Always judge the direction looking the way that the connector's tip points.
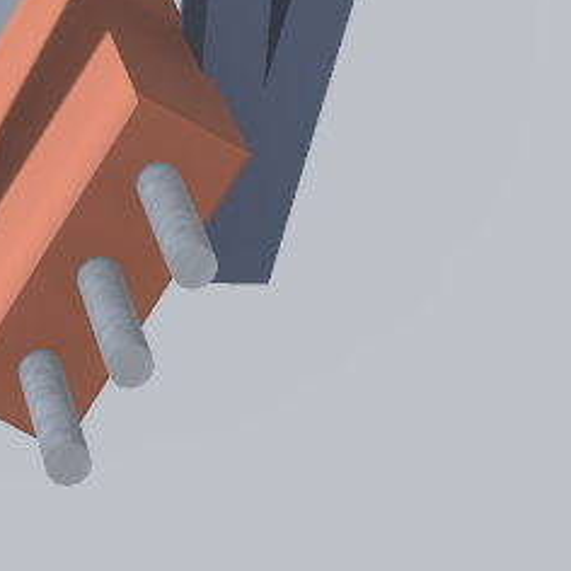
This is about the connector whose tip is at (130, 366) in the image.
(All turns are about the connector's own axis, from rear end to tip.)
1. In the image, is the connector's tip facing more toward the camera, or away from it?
Toward
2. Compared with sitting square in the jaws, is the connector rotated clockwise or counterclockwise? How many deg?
27 deg counterclockwise
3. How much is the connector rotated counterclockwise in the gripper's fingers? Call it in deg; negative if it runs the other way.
27
